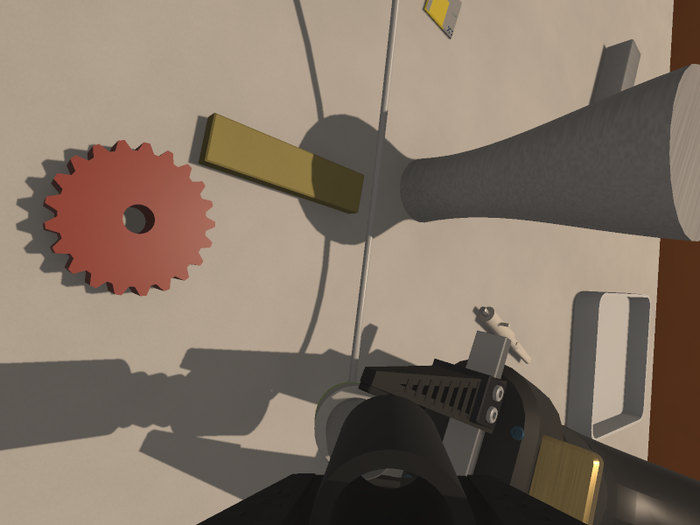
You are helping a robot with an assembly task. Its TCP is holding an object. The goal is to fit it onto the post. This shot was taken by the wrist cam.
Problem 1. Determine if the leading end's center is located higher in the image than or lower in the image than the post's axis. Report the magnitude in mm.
0 mm
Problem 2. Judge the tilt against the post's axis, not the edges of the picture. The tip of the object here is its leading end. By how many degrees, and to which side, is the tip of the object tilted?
8° to the right
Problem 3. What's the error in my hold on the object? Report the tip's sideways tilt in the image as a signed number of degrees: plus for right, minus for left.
8°
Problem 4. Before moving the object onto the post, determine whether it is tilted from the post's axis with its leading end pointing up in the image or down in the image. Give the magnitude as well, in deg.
7° up
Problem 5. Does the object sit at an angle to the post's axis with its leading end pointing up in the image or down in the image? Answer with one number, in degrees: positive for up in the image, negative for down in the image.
7
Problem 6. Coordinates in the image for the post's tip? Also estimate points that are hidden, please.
[365, 445]
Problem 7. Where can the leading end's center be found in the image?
[389, 446]
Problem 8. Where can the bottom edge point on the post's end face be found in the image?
[365, 478]
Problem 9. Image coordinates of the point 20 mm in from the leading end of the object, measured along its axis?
[390, 481]
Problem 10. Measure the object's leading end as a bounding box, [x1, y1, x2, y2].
[338, 394, 440, 500]
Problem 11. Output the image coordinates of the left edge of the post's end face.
[335, 446]
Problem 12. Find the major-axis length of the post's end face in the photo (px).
64
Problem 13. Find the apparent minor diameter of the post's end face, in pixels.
59
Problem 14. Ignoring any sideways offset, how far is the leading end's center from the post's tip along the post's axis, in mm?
Hard to tell from nearly end-on: about 0 to 10 mm. A side view would settle it.
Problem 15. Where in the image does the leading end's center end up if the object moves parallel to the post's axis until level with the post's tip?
[387, 444]
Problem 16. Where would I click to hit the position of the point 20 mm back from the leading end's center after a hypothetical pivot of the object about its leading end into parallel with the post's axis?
[406, 467]
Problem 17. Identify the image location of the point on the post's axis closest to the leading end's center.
[366, 447]
